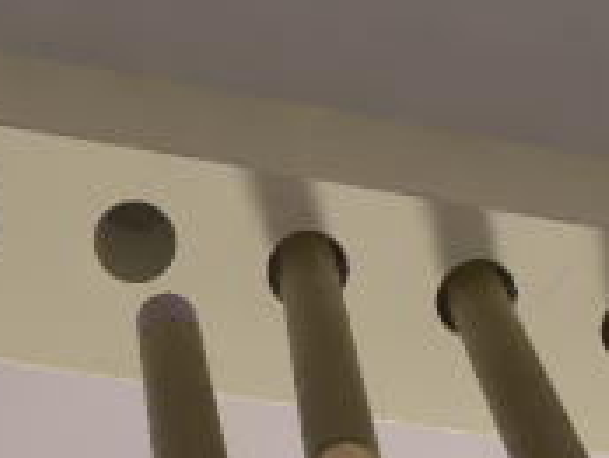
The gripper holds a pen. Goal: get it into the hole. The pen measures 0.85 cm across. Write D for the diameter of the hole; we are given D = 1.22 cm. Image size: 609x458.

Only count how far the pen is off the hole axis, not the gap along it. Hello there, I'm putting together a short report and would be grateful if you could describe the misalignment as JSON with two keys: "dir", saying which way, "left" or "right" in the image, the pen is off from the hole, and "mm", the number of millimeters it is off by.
{"dir": "right", "mm": 5.3}
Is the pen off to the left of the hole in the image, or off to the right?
It's off to the right.
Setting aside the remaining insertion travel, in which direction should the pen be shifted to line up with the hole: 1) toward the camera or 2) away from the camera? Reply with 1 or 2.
1
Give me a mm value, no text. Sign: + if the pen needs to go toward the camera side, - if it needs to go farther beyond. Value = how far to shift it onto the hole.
4.1
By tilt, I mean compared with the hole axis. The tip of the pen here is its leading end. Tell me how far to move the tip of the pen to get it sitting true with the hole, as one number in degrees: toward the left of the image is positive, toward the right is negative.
-4°
